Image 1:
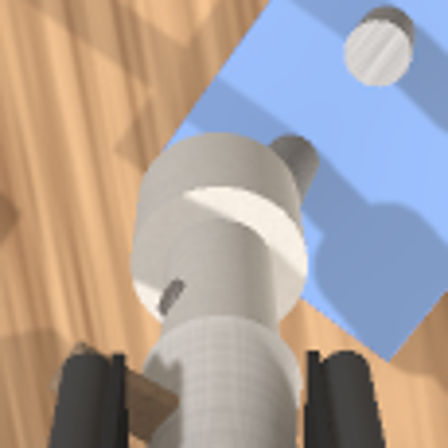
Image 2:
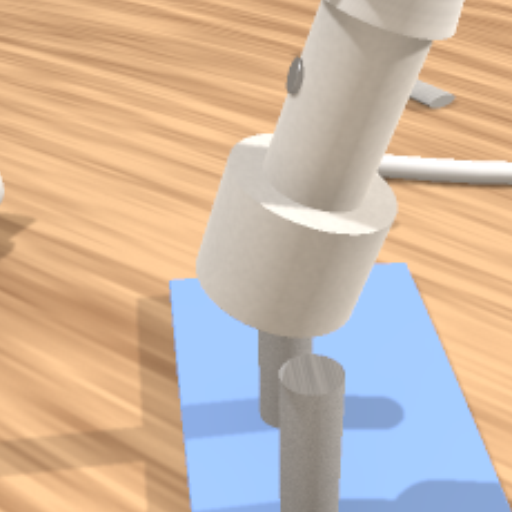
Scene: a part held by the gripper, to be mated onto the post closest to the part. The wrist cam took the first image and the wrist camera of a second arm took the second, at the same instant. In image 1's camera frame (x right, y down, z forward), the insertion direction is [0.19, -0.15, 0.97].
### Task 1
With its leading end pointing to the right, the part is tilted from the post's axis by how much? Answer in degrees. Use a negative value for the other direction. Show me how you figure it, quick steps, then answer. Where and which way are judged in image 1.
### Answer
Leading end at [218, 204]
30 mm back along its center line: [220, 340]
If it were straight, that would be at [166, 271]
The difference has a component of 51.5 px to the right
At about 9.84 px/mm, that's 51.5 / 9.84 = 5.2 mm
Its back end leans asin(5.2 / 30) = 10° that way, so its leading end points to the left
Answer: -10
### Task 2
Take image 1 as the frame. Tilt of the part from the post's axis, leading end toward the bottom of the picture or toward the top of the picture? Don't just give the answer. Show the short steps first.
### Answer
Leading end at [218, 204]
30 mm back along its center line: [220, 340]
If it were straight, that would be at [166, 271]
The difference has a component of 69.7 px toward the bottom of the picture
At about 9.64 px/mm, that's 69.7 / 9.64 = 7.2 mm
Its back end leans asin(7.2 / 30) = 14° that way, so its leading end points toward the top of the picture
Answer: up
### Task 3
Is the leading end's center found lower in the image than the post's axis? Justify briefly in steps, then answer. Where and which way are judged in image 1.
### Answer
Leading end at [218, 204], post at [267, 200]
Gap along the axis ≈ 14.7 mm
Pushed straight on, it lands at [237, 180]
Its miss has a component of 18.6 px toward the top of the picture
Scale that way ≈ 7.31 px/mm
Offset = 18.6 / 7.31 = 2.5 mm
Answer: no
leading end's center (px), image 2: [275, 283]
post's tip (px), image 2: [312, 374]
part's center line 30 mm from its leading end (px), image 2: [359, 65]
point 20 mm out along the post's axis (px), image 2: [315, 242]
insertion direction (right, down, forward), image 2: [-0.02, 0.72, 0.70]
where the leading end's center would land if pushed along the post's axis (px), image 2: [275, 379]
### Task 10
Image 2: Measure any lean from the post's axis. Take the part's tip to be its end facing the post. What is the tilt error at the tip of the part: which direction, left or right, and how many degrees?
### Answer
Left, 17°
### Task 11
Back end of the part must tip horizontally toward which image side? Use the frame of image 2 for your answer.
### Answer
Left
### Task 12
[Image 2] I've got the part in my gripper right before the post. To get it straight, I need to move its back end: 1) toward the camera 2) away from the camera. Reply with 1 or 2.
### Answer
2
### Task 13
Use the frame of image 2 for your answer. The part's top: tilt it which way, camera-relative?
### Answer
Away from the camera.
